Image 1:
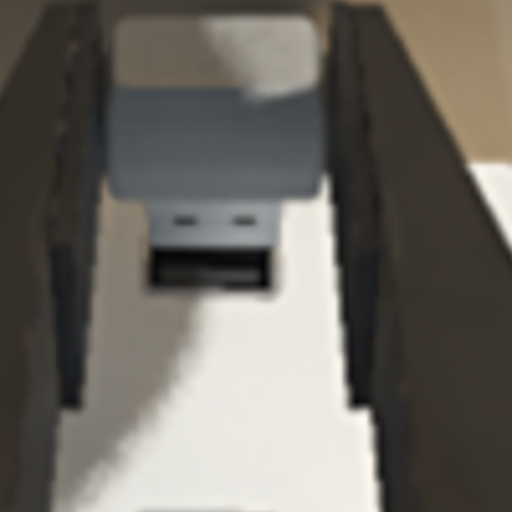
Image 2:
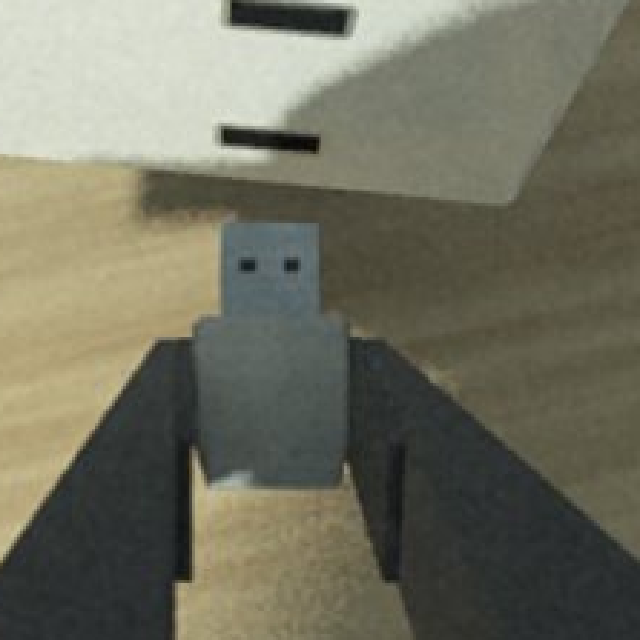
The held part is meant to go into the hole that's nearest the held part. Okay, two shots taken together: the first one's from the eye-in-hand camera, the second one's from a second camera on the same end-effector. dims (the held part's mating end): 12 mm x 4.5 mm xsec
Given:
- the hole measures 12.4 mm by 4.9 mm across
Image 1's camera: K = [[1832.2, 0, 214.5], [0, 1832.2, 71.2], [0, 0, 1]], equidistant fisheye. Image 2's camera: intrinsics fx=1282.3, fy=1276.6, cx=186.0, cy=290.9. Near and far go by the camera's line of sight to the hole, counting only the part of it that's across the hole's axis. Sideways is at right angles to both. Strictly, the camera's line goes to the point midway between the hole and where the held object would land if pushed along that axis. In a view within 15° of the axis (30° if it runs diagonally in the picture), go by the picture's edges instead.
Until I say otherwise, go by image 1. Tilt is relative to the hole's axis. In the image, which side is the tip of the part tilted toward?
Right
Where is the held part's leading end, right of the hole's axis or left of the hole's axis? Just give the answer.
left
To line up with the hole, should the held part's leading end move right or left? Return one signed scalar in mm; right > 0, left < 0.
1
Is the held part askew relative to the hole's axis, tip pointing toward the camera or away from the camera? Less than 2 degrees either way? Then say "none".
toward
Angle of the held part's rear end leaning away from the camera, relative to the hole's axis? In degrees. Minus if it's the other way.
5
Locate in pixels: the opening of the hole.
[210, 265]
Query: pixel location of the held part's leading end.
[215, 223]
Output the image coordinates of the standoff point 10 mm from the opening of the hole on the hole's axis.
[222, 238]
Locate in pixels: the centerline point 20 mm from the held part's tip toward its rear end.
[215, 124]
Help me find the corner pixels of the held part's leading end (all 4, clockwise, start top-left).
[149, 201], [280, 201], [280, 246], [149, 246]
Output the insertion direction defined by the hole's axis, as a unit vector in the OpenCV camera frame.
[-0.11, 0.35, 0.93]
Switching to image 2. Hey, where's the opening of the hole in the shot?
[270, 140]
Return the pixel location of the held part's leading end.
[268, 225]
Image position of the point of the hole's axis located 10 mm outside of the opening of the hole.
[263, 212]
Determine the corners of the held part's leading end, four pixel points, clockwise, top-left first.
[219, 220], [319, 220], [315, 230], [218, 230]
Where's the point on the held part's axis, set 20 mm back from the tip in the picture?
[270, 387]
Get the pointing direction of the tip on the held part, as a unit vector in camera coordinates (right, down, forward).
[0.00, -0.97, 0.23]
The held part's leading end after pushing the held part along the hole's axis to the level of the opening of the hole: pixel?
[276, 144]
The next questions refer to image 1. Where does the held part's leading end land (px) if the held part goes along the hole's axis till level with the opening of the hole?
[202, 255]
